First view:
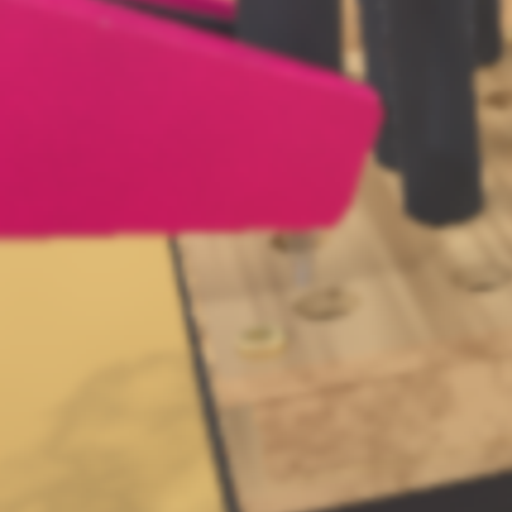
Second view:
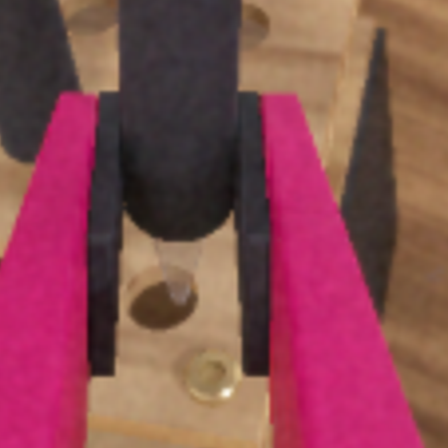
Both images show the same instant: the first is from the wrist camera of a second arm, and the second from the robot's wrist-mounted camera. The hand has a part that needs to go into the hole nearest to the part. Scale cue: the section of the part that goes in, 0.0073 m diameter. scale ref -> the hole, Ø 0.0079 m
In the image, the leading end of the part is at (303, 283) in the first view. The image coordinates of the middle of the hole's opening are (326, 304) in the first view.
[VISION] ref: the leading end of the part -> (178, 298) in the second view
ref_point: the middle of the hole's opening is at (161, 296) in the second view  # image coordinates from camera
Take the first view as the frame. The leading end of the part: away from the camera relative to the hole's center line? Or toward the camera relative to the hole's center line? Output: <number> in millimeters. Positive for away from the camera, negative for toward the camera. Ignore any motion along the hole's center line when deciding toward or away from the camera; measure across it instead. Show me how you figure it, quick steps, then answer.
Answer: The first view: lower end at (303, 283), hole at (326, 304)
The second view: lower end at (178, 298), hole at (161, 296)
Let g be the gap along the axis, d the offset away from the first view's camera, and s the offset to the right in the first view
s ≈ -2.2 mm
In the first view it looks 2.6 mm out along the axis: 0.89 g + 0.46 d = 2.6
In the second view it looks 1.7 mm across the axis (right is positive): -0.85 d + 0.53 s = 1.7
Solving: g = 4.7 mm, d = -3.4 mm
Answer: -3.4
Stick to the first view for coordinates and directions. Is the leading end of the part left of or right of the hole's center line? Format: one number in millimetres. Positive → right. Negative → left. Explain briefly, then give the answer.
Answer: Lower end at (303, 283), hole at (326, 304)
Gap along the axis ≈ 4.7 mm
Pushed straight in, it lands at (309, 320)
Its miss has a component of 19.8 px left
Scale that way ≈ 8.85 px/mm
Offset = 19.8 / 8.85 = 2.2 mm
Answer: -2.2
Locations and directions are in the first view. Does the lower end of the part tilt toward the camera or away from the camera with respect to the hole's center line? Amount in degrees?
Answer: Away, 6°
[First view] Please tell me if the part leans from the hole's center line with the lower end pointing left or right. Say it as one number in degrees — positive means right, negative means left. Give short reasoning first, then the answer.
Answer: Lower end at (303, 283)
30 mm back along its center line: (290, 27)
If it were straight, that would be at (265, 18)
The difference has a component of 24.2 px right
At about 10.08 px/mm, that's 24.2 / 10.08 = 2.4 mm
Its rear end leans asin(2.4 / 30) = 5° that way, so its lower end points left
Answer: -5
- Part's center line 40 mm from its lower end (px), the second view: (178, 23)
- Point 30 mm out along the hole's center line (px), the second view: (118, 118)
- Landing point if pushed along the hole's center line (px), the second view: (184, 323)
